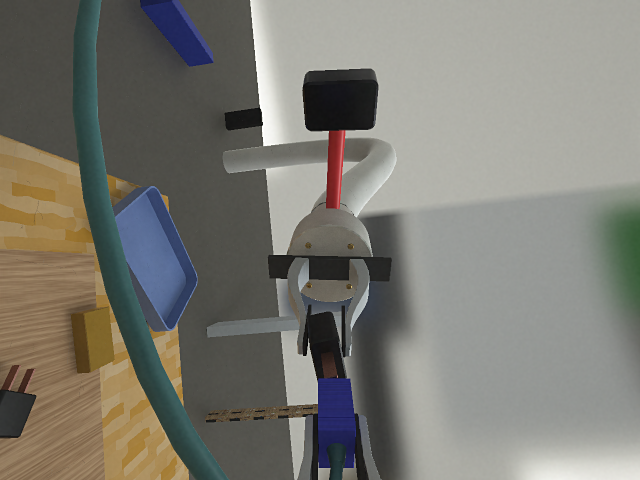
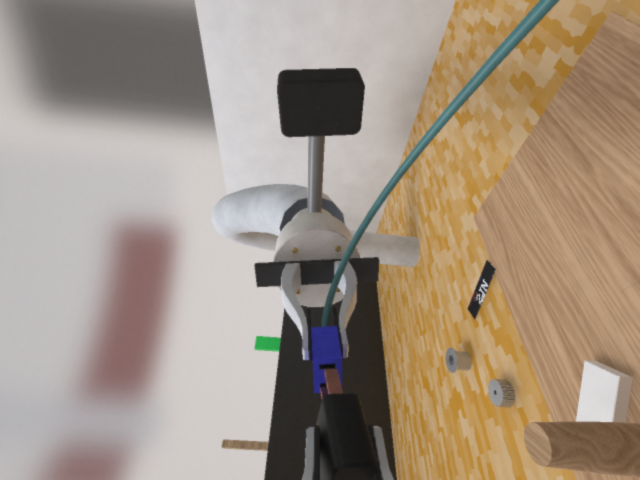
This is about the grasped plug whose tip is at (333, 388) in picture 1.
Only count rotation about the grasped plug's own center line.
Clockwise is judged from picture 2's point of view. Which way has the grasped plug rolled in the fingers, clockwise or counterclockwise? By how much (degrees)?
Clockwise, 11 degrees
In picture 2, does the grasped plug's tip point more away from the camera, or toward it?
Away
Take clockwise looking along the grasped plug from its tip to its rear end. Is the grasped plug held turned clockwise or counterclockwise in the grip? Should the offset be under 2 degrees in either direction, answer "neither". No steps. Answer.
Counterclockwise
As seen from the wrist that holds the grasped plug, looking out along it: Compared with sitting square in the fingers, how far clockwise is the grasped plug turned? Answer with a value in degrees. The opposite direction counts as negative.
11
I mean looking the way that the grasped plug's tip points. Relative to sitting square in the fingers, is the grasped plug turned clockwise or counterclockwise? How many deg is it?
Clockwise, 11 degrees
